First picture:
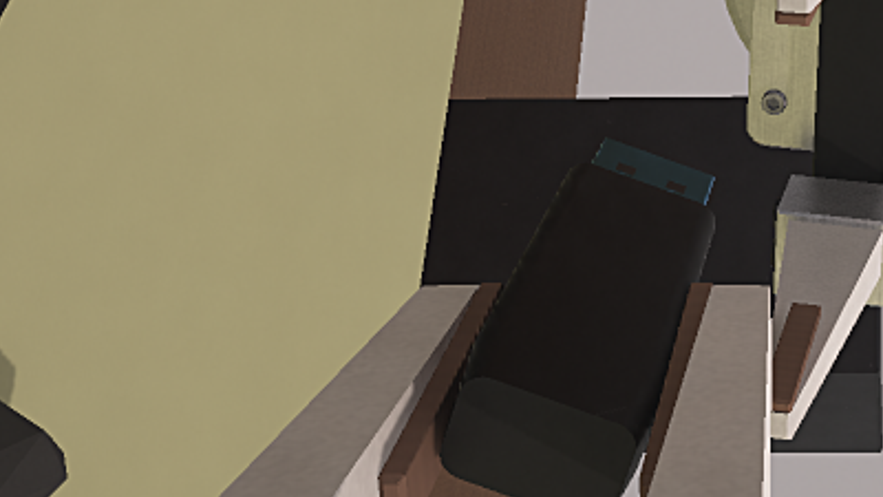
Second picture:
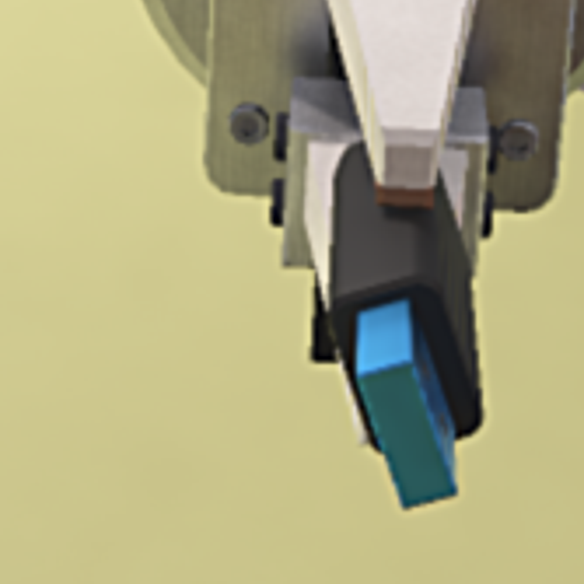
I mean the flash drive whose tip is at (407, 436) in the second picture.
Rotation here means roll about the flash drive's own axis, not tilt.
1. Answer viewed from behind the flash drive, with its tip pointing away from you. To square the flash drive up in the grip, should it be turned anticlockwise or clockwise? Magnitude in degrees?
21° anticlockwise
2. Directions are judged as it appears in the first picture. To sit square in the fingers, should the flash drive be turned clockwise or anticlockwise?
Anticlockwise
